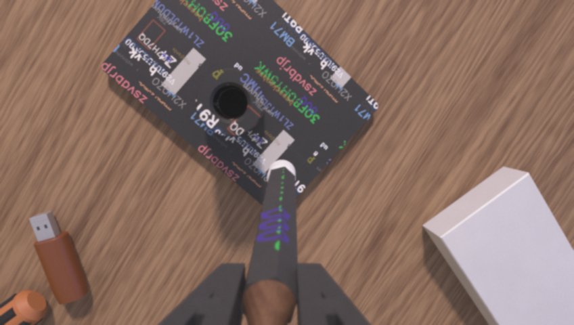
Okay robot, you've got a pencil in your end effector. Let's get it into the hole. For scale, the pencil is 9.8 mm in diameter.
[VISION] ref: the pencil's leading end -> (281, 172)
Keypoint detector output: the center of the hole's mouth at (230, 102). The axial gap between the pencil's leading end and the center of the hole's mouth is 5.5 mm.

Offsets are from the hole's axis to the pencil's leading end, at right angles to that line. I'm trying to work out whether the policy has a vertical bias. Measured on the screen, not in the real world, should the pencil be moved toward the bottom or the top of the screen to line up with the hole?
Top
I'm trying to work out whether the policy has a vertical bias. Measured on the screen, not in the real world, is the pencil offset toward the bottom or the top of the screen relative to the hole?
Bottom
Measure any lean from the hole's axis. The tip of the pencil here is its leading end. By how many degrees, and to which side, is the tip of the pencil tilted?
7° to the right
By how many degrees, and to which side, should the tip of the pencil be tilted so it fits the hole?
7° to the left
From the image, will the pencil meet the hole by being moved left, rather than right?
Yes
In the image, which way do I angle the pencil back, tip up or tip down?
Tip down
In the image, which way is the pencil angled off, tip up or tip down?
Tip up
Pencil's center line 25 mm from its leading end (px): (279, 195)
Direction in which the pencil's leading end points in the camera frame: [0.01, -0.24, 0.97]
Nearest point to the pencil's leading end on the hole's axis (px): (229, 102)
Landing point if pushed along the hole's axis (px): (280, 169)
